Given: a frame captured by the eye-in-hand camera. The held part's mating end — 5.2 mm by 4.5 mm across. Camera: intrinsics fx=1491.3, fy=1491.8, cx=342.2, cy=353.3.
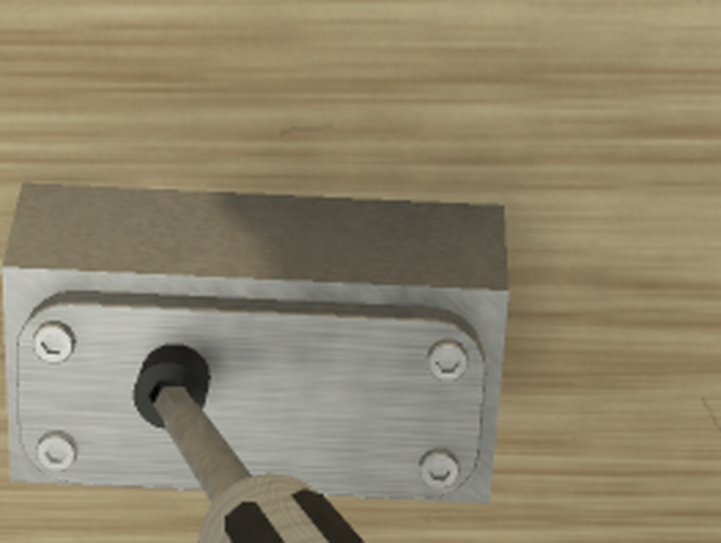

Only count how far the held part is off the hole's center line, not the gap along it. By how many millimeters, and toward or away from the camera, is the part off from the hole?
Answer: 1 mm toward the camera.
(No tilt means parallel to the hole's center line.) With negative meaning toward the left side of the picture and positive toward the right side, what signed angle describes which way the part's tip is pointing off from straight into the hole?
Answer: -12.4°
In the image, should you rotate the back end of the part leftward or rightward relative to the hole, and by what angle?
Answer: Leftward, 12.4°
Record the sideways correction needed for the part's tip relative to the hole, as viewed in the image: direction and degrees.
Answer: Right, 12.4°
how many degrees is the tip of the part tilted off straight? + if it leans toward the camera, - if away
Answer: -13.7°
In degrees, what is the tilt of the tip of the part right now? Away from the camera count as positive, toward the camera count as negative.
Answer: +13.7°
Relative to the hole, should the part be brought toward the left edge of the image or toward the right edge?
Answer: It should be brought toward the left edge.
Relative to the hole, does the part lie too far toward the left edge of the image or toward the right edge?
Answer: It lies too far toward the right edge.
